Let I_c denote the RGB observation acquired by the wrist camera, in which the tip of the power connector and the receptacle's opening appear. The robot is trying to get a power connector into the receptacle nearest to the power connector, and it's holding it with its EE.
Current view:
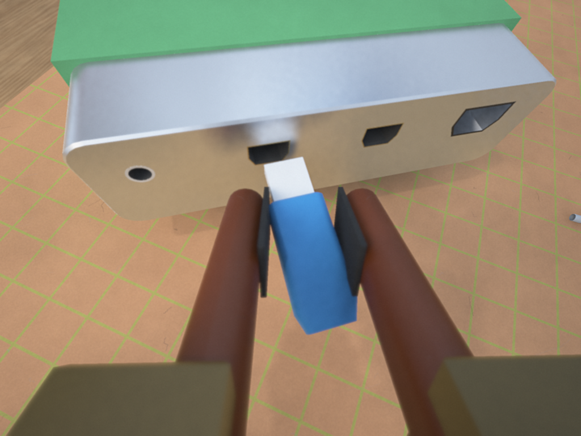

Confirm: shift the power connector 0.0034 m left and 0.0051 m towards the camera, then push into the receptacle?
Not yet. Tilt the power connector's tail end 5.1° towards the camera, pivoting on its leading end. Twist it 2.3° clockwise, as seen from its tail end. Then make that move, and guide it straight in.

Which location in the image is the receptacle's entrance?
(268, 153)

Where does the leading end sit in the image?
(283, 167)

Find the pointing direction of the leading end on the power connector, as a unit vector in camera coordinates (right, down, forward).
[-0.26, -0.90, 0.34]

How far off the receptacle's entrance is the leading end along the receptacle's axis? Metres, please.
0.0036 m

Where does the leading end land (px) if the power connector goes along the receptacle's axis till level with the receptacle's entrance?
(280, 159)

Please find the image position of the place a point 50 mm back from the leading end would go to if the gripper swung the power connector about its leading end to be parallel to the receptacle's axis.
(325, 310)

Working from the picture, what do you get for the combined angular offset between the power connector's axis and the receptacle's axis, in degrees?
5.1°
